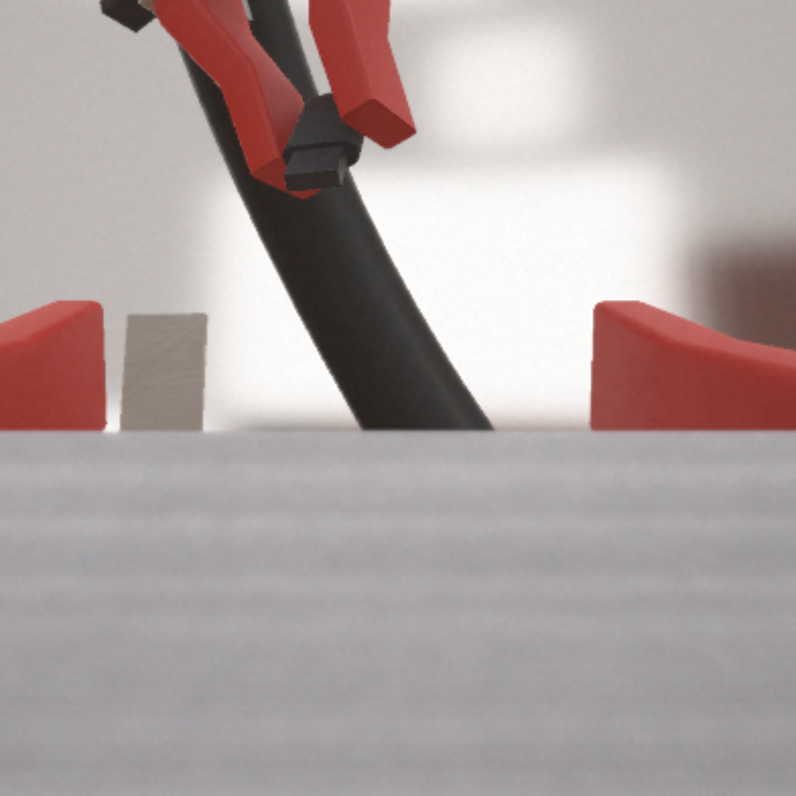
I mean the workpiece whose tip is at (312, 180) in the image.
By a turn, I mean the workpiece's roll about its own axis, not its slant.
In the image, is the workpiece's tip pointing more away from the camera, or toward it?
toward

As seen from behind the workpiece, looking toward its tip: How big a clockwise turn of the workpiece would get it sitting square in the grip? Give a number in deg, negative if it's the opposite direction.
25

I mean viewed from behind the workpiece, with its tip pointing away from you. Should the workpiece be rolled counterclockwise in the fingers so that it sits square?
no

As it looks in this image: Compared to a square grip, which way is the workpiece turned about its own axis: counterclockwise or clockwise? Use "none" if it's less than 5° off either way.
clockwise
